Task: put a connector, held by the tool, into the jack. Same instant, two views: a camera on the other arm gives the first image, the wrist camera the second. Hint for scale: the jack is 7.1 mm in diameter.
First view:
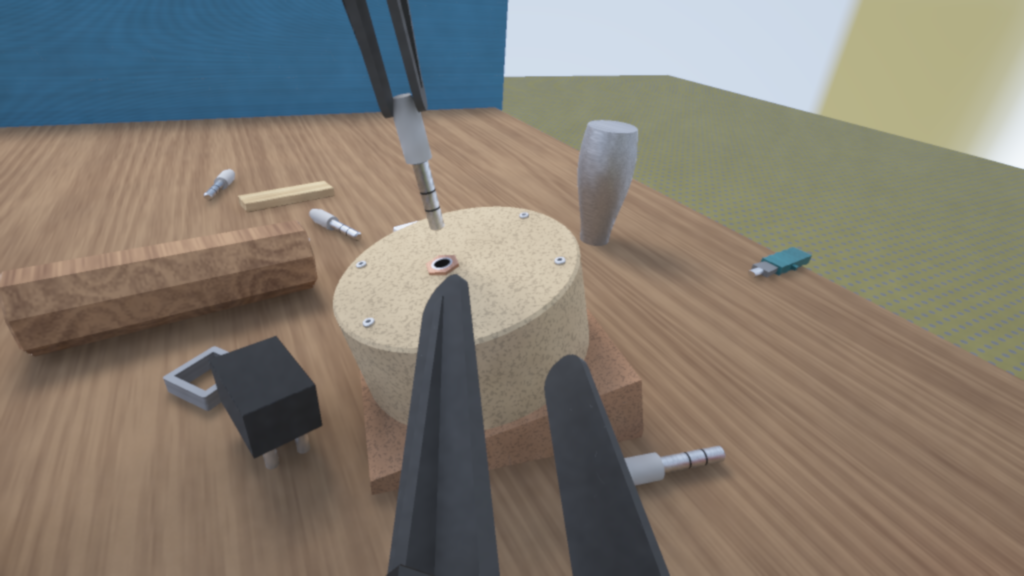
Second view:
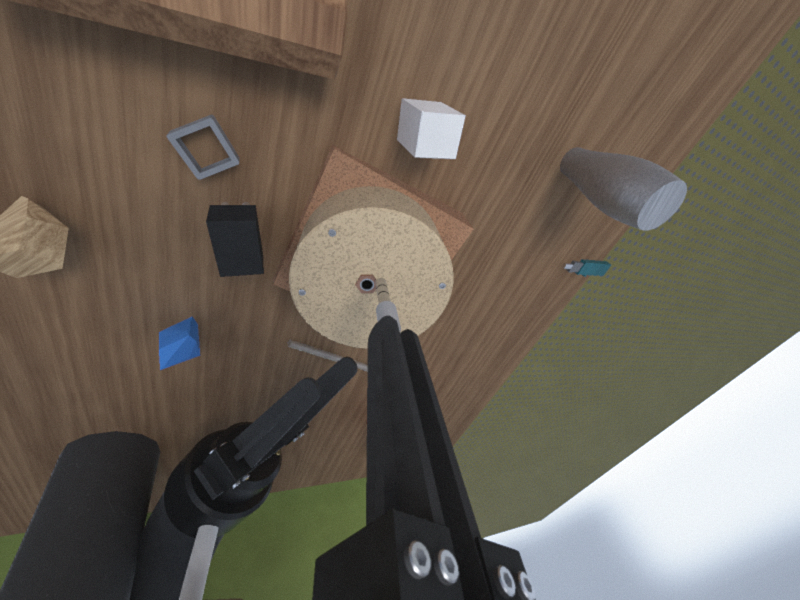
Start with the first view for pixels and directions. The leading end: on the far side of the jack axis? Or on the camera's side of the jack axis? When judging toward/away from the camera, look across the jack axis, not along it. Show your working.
The first view: leading end at (437, 228), jack at (441, 263)
The second view: leading end at (380, 281), jack at (367, 284)
Let g be the gap along the axis, d the offset away from the first view's camera, and s the offset to the right in the first view
s ≈ 2.4 mm
In the first view it looks 14.5 mm out along the axis: 0.86 g + 0.51 d = 14.5
In the second view it looks -1.6 mm out along the axis: 0.52 g - 0.73 d + 0.45 s = -1.6
Solving: g = 10.3 mm, d = 11.0 mm
Final answer: far side

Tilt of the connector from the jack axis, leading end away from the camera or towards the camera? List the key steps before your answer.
If it were straight, the connector would be seen about 63° from end-on
It's seen about 67° from end-on
Its rear end leans 67 - 63 = 4° away from the camera, so its leading end points towards the camera
Final answer: towards

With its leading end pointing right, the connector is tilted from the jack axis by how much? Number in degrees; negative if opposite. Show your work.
Leading end at (437, 228)
50 mm back along its center line: (404, 107)
If it were straight, that would be at (403, 109)
The difference has a component of 2.1 px right
At about 2.75 px/mm, that's 2.1 / 2.75 = 0.8 mm
Its rear end leans asin(0.8 / 50) = 1° that way, so its leading end points left
Final answer: -1
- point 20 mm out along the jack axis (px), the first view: (429, 220)
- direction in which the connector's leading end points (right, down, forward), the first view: [0.16, 0.84, 0.51]
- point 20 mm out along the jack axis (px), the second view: (367, 303)
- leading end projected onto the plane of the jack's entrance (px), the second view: (379, 273)
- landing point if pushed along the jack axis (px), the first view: (443, 249)
